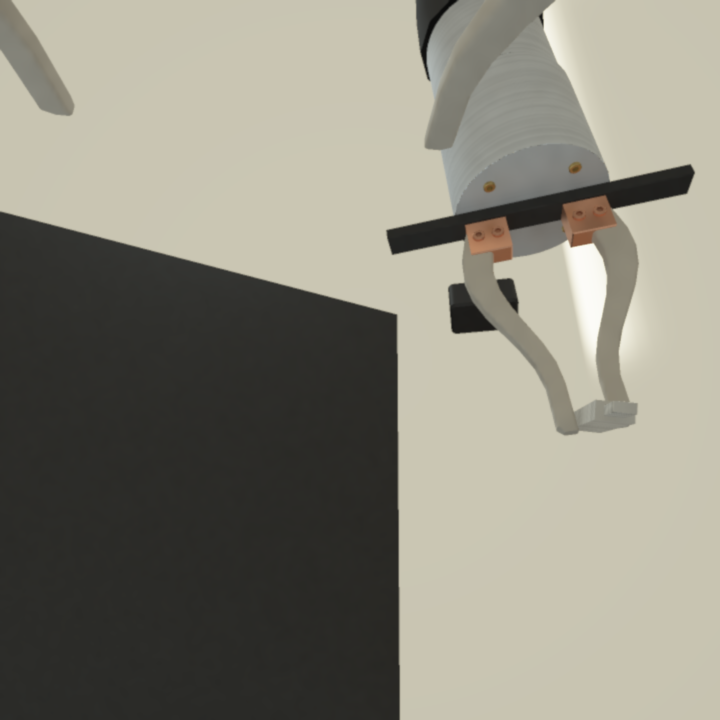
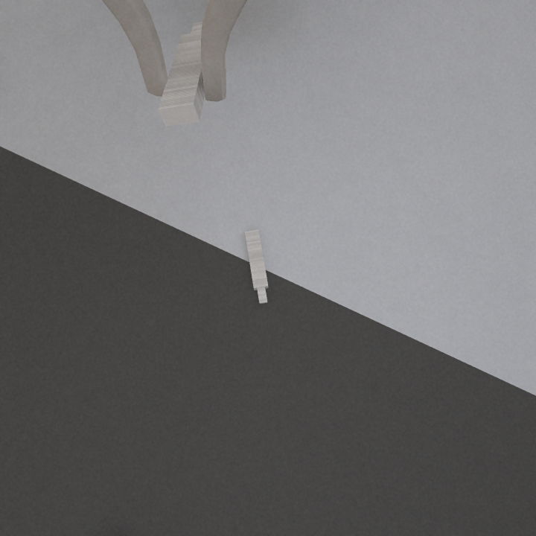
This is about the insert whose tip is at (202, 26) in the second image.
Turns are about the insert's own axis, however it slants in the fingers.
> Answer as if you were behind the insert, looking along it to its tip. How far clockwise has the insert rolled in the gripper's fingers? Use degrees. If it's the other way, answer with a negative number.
-15

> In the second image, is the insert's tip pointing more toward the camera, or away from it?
Away

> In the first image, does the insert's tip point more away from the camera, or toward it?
Toward

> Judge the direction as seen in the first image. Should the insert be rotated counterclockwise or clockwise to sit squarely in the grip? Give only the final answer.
Counterclockwise
